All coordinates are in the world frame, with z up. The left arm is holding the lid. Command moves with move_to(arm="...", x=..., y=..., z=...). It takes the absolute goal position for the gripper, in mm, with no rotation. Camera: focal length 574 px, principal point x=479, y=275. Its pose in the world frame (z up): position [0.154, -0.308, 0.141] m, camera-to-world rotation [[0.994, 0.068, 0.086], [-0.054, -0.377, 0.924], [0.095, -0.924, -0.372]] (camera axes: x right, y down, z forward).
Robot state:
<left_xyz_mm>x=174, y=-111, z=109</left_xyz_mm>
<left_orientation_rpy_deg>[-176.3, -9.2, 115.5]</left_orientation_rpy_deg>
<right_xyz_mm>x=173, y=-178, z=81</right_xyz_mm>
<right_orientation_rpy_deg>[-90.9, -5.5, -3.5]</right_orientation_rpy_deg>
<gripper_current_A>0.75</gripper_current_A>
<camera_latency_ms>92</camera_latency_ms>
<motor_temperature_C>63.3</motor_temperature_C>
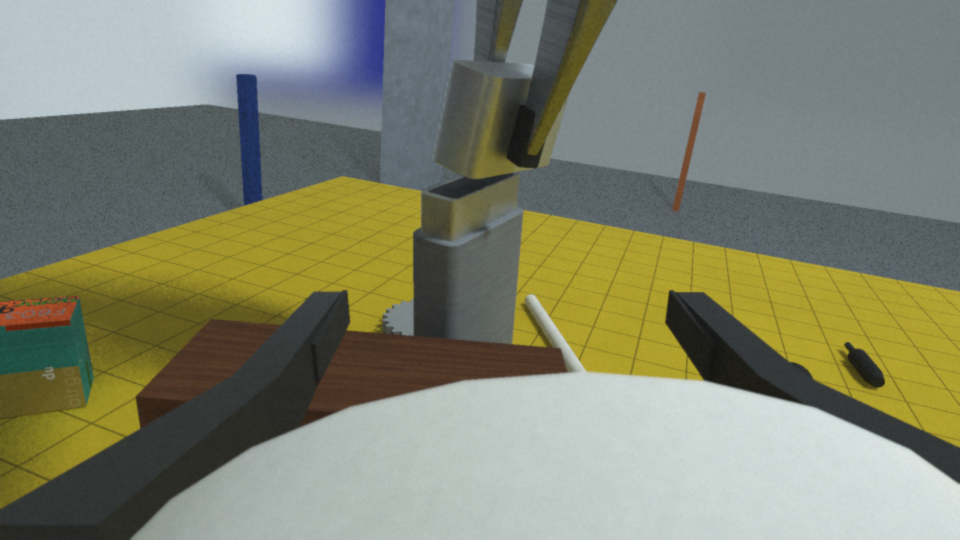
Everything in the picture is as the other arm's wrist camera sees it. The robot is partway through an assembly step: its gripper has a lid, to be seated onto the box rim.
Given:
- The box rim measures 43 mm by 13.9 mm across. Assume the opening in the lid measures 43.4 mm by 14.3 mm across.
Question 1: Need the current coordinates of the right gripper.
x=173, y=-178, z=81
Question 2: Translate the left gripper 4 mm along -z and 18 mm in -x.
move_to(arm="left", x=156, y=-111, z=105)
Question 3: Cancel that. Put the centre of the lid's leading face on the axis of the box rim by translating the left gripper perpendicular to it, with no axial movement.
move_to(arm="left", x=167, y=-113, z=108)
